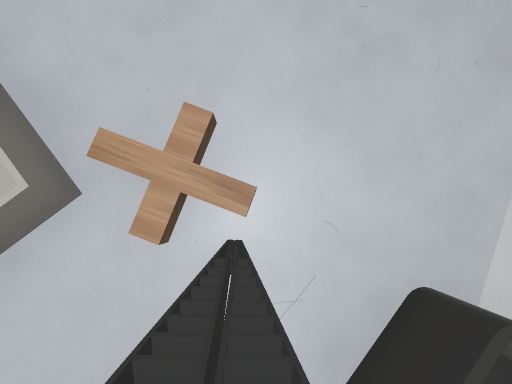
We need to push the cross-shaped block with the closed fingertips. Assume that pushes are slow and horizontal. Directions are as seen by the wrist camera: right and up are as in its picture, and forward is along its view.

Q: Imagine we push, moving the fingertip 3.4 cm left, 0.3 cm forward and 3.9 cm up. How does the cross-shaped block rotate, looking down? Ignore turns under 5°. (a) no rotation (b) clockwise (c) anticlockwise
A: a

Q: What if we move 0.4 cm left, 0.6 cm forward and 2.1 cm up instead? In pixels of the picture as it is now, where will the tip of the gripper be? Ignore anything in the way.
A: (229, 214)

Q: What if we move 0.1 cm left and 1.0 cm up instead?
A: (232, 232)

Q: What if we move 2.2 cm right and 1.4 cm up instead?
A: (269, 226)
